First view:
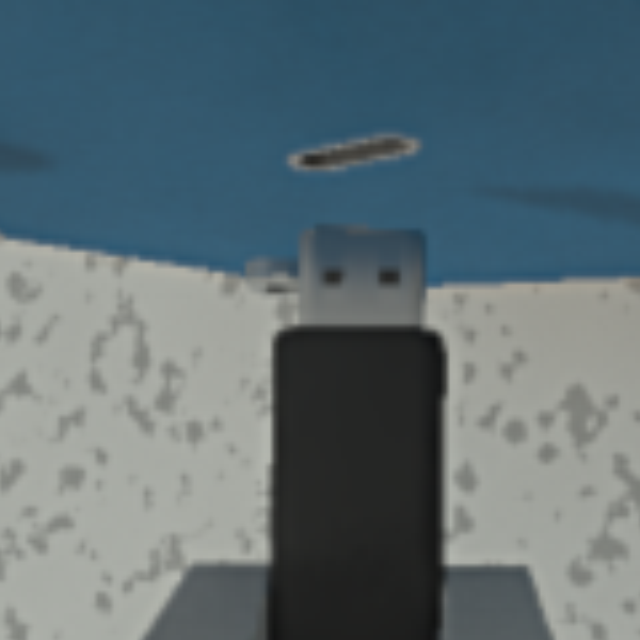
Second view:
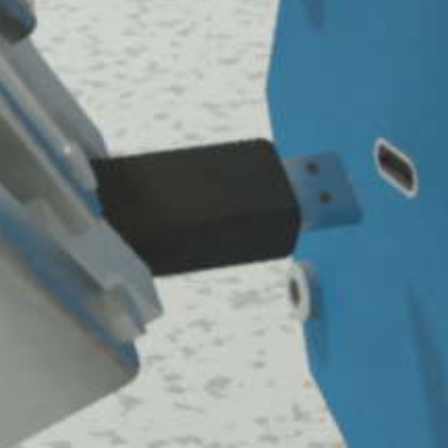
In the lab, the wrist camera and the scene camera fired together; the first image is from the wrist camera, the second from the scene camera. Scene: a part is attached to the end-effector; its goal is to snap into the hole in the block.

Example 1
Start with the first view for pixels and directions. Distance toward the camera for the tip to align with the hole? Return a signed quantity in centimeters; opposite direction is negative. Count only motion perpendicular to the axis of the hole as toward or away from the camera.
0.12

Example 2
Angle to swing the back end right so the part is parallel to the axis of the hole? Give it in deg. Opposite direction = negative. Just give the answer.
1

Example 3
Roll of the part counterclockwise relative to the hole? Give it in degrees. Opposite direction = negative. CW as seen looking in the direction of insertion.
-30

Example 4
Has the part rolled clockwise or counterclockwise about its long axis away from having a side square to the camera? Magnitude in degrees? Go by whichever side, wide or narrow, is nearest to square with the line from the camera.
5° counterclockwise

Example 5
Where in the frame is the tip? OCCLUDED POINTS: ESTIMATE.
(362, 232)

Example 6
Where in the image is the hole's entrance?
(353, 153)

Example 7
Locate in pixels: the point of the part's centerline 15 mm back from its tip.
(359, 458)

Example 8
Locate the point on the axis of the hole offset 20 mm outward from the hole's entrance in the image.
(353, 456)

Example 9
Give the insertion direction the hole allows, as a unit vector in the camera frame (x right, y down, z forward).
[-0.01, -0.99, 0.12]

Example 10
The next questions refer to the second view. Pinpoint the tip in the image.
(348, 187)

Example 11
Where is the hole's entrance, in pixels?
(395, 167)

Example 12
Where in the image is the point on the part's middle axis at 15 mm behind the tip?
(201, 207)

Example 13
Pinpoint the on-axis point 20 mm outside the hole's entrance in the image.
(201, 196)

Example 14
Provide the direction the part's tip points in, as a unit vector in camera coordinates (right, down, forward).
[0.95, -0.07, 0.29]

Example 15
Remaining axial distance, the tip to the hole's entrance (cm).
0.49 cm

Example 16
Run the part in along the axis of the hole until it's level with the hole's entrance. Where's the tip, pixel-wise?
(395, 180)

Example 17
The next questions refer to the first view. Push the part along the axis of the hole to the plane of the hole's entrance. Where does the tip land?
(362, 159)
